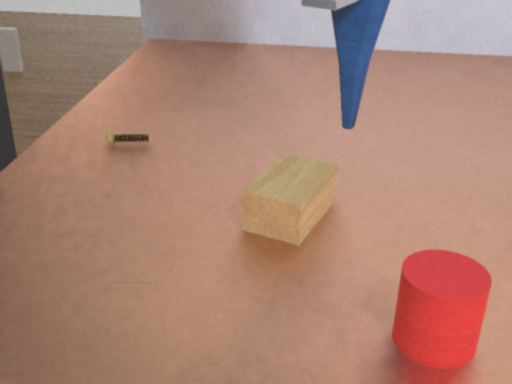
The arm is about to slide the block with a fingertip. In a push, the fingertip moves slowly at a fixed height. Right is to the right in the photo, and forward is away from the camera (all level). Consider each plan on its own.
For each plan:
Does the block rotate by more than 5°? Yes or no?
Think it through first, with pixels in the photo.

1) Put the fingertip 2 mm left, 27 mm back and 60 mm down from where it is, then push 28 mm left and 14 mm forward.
Center of mass: (291, 196)
Path: (343, 216) to (304, 206)
The line of the push goes through the center of mass.
That leaves almost no lever to turn it.
Answer: No

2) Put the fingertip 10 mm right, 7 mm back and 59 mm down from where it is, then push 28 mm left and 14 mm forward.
Center of mass: (291, 196)
Path: (355, 202) to (317, 193)
Looking along the push, its line passes 24 mm right of the center of mass.
Pushing on the right turns it counterclockwise.
Answer: Yes

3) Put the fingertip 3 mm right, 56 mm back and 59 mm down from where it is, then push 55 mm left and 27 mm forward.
Center of mass: (291, 196)
Path: (356, 236) to (276, 215)
Looking along the push, its line passes 24 mm left of the center of mass.
Pushing on the left turns it clockwise.
Answer: Yes

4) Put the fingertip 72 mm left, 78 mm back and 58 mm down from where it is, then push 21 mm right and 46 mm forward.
Center of mass: (291, 196)
Path: (247, 250) to (277, 216)
The line of the push goes through the center of mass.
That leaves almost no lever to turn it.
Answer: No

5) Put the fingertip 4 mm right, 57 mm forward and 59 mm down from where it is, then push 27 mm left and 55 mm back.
Center of mass: (291, 196)
Path: (338, 166) to (311, 196)
Looking along the push, its line passes 10 mm left of the center of mass.
Pushing on the left turns it clockwise.
Answer: Yes
